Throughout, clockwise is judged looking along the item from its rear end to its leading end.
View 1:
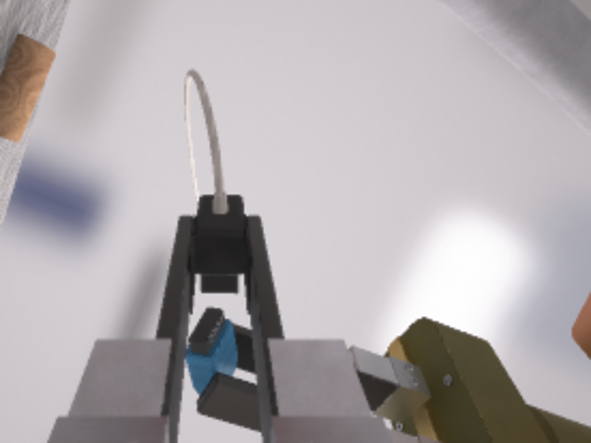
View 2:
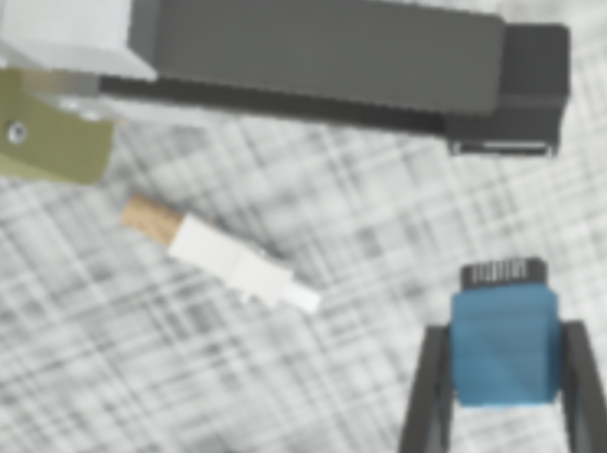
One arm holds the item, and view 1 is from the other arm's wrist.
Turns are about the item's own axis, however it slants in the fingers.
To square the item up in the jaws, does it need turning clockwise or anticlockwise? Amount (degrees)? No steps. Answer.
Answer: 20.5° clockwise

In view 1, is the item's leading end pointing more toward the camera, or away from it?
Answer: toward
